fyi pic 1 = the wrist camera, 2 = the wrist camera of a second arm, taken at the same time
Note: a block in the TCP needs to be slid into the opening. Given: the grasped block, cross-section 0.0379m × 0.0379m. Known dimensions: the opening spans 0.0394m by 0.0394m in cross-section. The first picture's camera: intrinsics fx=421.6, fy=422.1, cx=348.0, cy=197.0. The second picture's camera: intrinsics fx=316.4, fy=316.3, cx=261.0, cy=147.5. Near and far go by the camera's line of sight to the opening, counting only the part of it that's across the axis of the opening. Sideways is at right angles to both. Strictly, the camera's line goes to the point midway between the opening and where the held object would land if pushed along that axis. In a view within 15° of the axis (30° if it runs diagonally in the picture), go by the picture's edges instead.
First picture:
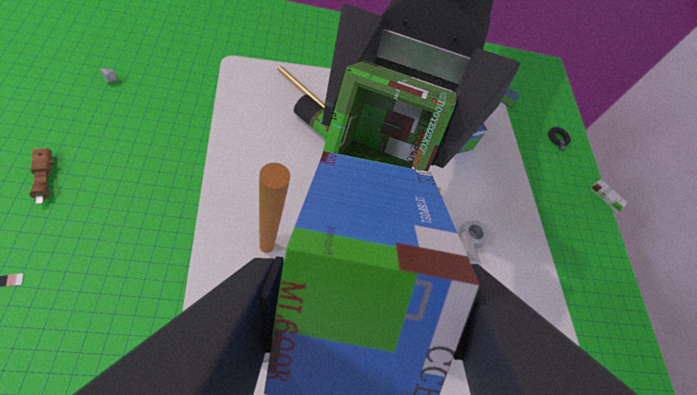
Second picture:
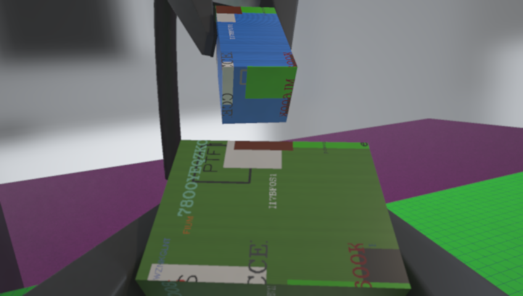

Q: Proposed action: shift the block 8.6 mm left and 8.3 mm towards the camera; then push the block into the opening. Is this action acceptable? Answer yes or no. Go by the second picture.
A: No. That move goes the wrong way. Tilt the block's rear end 10.6° right and 3.0° away from the camera, pivoting on its tip. Turn it 6.2° clockwise, as seen from its rear end. Shift the block 8.6 mm right and 8.3 mm towards the camera. Then guide it straight in.

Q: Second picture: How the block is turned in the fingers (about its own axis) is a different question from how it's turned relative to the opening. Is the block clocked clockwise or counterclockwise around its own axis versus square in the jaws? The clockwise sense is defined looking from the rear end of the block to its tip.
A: clockwise

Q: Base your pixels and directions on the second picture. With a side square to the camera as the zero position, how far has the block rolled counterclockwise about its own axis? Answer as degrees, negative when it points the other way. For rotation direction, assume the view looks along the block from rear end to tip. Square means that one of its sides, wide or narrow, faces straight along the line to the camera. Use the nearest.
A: +14.8
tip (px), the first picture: [366, 210]
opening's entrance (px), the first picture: [381, 137]
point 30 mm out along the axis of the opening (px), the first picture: [370, 153]
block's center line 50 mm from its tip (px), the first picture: [364, 289]
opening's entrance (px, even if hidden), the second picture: [272, 192]
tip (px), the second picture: [257, 97]
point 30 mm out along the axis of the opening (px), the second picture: [273, 136]
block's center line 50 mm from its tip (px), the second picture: [247, 49]
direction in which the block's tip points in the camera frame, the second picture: [0.14, 0.73, -0.67]
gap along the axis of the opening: 70.0 mm
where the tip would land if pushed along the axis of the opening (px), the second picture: [248, 204]
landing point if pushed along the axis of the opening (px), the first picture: [393, 157]

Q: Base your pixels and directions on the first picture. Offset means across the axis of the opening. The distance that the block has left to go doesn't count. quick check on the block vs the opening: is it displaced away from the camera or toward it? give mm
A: away from the camera, 6.0 mm
